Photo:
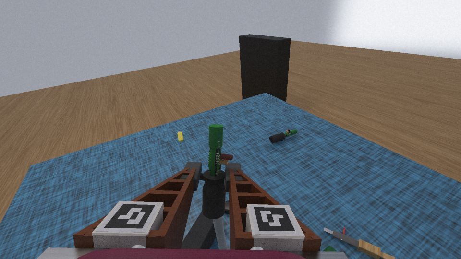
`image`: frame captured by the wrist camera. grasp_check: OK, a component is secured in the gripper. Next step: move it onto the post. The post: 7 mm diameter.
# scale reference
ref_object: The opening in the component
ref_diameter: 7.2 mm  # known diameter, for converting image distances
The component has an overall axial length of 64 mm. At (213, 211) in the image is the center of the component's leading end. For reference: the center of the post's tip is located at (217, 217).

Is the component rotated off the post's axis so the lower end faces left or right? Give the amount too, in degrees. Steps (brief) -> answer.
Lower end at (213, 211)
50 mm back along its center line: (215, 145)
If it were straight, that would be at (202, 158)
The difference has a component of 15.7 px right
At about 1.61 px/mm, that's 15.7 / 1.61 = 9.8 mm
Its upper end leans asin(9.8 / 50) = 11° that way, so its lower end points left
Final answer: left, 11°
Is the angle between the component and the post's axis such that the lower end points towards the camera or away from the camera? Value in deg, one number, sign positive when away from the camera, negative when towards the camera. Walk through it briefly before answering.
If it were straight, the component would be seen about 36° from end-on
It's seen about 53° from end-on
Its upper end leans 53 - 36 = 17° away from the camera, so its lower end points towards the camera
Final answer: -17
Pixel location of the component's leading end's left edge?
(202, 212)
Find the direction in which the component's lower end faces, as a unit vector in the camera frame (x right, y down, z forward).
[-0.05, 0.97, 0.23]
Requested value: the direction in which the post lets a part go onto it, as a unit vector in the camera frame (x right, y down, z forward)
[0.08, 0.85, 0.52]
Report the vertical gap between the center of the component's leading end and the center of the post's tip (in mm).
6.9 mm
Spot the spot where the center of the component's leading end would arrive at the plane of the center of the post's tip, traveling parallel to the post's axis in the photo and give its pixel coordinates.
(214, 217)
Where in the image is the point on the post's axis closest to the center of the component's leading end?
(215, 211)
